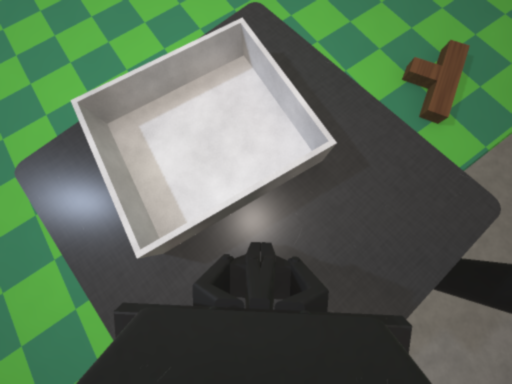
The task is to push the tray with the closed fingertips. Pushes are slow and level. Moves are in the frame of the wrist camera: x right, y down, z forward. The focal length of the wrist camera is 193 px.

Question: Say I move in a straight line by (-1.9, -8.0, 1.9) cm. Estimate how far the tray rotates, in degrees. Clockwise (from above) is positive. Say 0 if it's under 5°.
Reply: -12
